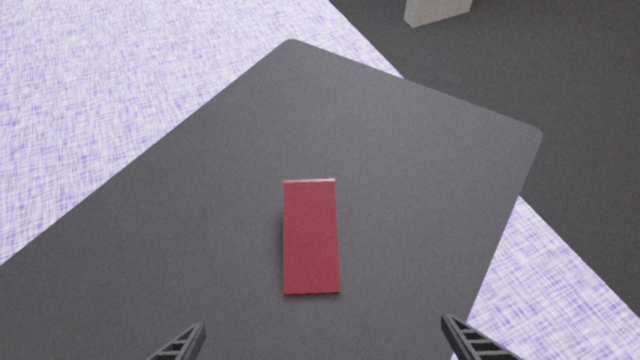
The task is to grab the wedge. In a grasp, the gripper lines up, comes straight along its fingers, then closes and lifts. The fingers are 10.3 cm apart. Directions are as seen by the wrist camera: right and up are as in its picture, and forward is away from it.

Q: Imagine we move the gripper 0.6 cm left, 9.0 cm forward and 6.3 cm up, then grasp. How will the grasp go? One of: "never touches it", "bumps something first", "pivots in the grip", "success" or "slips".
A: never touches it

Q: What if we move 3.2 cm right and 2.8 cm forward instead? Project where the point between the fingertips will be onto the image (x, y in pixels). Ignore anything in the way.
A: (385, 304)

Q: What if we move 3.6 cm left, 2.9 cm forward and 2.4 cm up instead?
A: (253, 257)

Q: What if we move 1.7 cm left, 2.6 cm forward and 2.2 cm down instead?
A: (288, 348)

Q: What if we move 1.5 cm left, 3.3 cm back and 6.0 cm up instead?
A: (280, 189)

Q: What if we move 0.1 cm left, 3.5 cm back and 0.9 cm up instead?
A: (320, 340)

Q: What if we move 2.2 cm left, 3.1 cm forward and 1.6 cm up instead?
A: (280, 271)

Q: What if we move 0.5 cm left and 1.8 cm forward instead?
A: (313, 310)

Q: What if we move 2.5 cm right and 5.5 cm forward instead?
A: (364, 288)
